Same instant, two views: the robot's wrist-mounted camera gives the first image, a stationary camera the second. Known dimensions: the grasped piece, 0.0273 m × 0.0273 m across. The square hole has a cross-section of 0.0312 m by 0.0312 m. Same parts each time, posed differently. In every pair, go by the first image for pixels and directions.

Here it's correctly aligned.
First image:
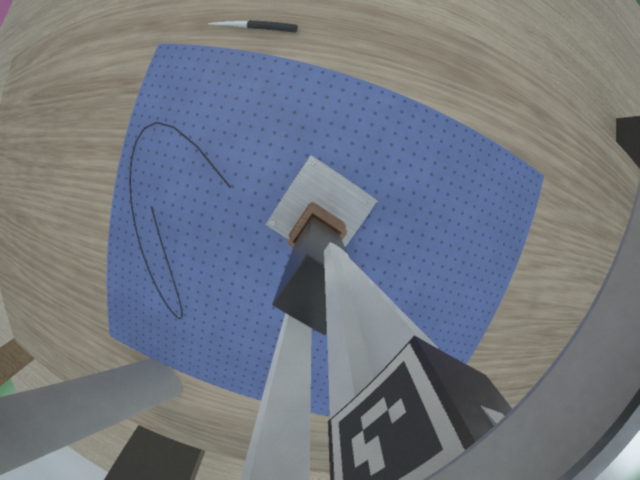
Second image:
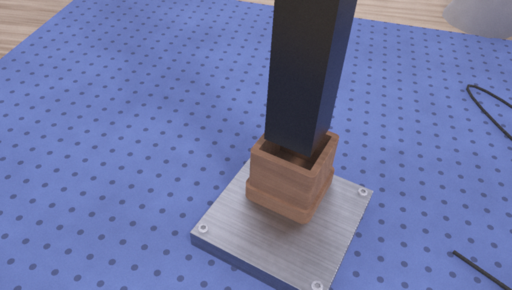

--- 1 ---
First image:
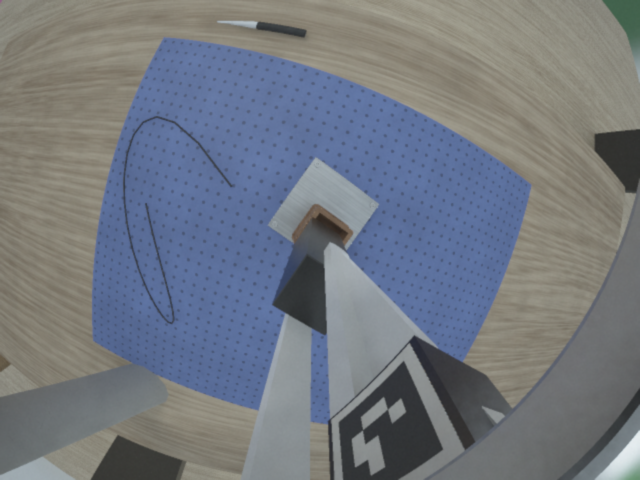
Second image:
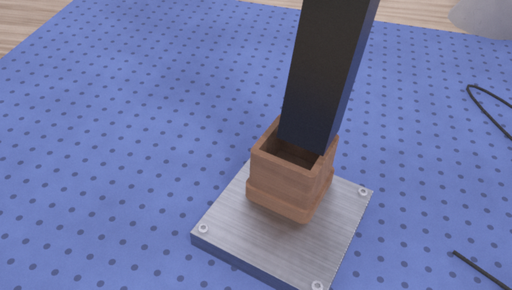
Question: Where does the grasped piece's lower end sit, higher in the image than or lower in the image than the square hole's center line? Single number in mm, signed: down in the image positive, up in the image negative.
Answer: 0.3

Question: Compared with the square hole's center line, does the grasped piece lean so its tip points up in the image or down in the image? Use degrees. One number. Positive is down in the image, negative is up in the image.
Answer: -3

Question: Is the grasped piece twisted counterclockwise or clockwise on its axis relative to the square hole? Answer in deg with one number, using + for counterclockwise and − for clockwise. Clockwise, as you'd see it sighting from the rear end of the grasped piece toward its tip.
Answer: 2

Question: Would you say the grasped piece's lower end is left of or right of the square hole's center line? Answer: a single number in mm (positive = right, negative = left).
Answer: -6.4

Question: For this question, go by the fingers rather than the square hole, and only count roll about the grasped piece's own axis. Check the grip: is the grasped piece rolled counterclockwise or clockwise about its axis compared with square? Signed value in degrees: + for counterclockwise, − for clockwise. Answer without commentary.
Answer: 0

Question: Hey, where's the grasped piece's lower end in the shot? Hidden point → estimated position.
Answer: (317, 239)

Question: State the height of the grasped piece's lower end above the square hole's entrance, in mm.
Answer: 5.9 mm

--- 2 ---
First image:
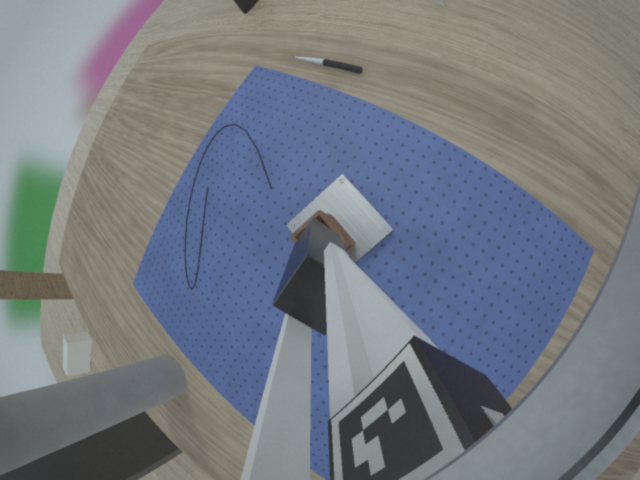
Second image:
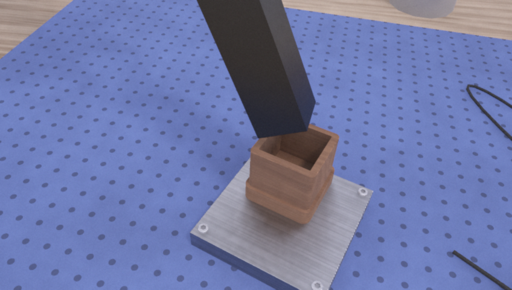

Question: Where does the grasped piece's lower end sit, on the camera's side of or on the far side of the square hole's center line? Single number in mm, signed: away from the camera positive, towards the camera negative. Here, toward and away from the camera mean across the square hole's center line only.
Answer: -6.2

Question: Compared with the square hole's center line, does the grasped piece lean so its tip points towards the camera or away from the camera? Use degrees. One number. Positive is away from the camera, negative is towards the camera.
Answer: 23

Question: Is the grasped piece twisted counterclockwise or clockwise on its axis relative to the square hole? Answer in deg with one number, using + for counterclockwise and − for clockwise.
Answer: 14

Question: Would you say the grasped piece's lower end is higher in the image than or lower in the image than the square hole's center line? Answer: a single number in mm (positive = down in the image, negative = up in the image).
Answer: 0.5

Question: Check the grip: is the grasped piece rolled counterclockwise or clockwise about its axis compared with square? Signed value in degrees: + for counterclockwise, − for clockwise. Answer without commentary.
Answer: 0

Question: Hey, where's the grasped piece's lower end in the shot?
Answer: (317, 239)

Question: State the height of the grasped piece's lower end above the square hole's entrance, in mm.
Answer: 16.0 mm
